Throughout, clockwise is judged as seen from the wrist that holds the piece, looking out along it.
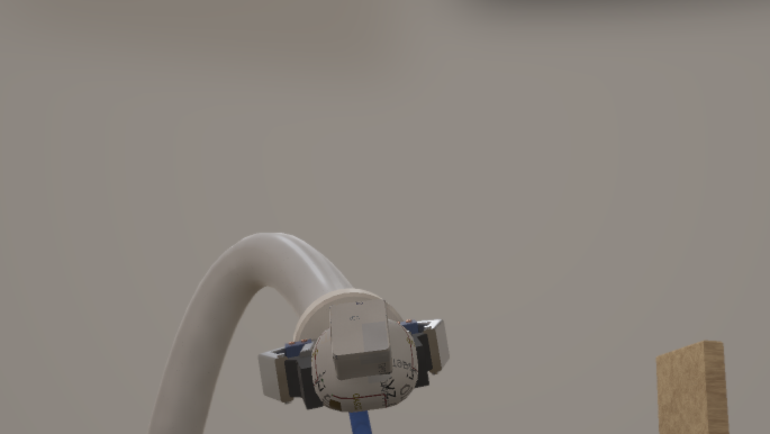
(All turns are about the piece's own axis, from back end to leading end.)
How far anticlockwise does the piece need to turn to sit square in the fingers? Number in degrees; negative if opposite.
-5
